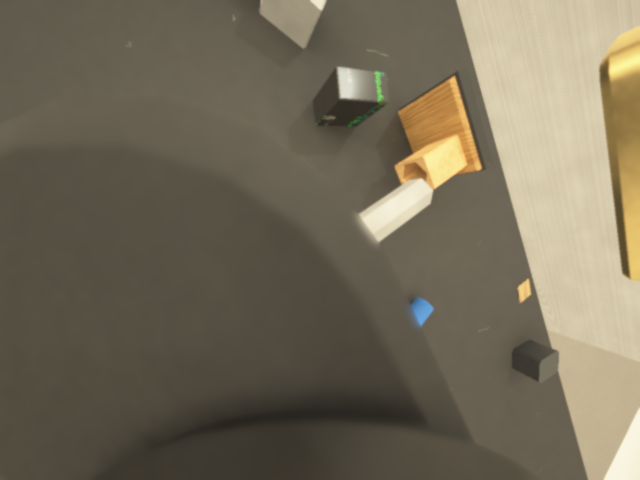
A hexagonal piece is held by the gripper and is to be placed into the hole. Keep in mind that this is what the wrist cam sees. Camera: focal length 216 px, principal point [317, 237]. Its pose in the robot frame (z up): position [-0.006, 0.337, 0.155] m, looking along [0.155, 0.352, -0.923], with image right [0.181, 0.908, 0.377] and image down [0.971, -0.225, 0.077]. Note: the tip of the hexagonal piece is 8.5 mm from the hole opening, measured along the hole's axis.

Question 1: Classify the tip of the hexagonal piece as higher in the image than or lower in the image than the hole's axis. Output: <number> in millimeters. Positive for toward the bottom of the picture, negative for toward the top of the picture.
11.3
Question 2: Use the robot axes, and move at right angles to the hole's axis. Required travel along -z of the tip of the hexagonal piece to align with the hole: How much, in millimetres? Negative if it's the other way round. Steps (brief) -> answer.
Move toward the bottom of the picture ≈ -11.3 mm, along [0.89, 0.31, 0.33]
Move to the far side ≈ 5.0 mm, along [0.31, 0.11, -0.94]
z: -11.3 × 0.33 + 5.0 × -0.94 = -8.4 mm
Final answer: 8.4
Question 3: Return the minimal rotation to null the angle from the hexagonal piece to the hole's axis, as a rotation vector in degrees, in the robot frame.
[0, 0, 0]
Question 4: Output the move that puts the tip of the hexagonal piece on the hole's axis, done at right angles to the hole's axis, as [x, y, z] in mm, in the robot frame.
[-8.6, -3.0, -8.5]
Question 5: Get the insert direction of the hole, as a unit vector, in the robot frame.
[-0.33, 0.94, 0.00]
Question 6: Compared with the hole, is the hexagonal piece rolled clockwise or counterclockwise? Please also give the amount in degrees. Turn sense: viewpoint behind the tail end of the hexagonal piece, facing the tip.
2 degrees clockwise
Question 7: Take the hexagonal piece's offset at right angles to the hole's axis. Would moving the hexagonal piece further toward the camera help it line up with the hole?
No
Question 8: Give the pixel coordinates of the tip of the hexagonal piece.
[419, 191]
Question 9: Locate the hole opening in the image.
[413, 176]
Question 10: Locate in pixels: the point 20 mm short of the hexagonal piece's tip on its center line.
[399, 205]
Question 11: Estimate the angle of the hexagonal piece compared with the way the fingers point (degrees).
65
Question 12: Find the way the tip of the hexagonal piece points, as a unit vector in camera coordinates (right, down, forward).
[0.80, -0.53, 0.28]
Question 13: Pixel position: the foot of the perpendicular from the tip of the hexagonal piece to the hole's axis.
[405, 182]
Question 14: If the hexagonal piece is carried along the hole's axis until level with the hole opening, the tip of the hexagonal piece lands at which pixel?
[427, 186]
